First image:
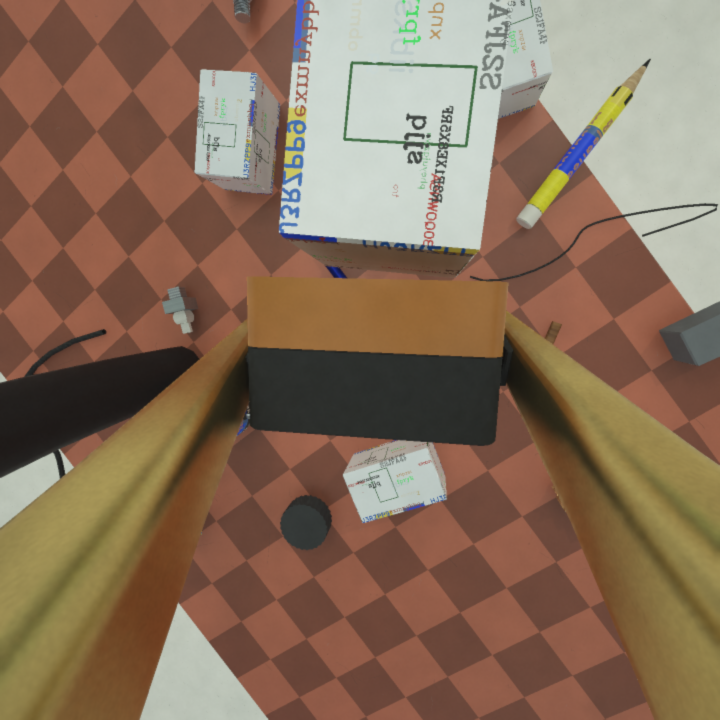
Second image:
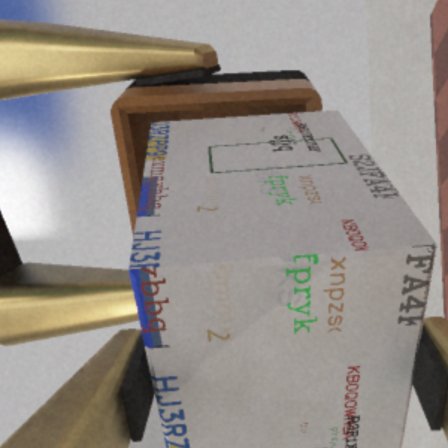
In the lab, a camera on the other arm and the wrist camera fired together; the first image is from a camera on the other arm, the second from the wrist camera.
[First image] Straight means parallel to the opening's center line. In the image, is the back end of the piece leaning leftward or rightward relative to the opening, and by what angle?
Rightward, 4°
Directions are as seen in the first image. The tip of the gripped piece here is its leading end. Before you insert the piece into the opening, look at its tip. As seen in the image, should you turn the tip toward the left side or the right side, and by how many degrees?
The right side, 4 degrees
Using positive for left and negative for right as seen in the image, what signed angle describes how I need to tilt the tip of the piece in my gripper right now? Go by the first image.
-4°
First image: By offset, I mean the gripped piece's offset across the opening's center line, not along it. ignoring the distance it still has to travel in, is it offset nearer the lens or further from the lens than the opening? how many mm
further from the lens, 7.8 mm
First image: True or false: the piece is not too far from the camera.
False
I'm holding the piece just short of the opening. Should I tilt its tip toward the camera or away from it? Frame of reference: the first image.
Away from the camera.
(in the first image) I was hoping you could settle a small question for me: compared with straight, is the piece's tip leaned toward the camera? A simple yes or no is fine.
Yes
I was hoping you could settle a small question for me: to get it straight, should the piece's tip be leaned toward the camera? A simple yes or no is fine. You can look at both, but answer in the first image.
No
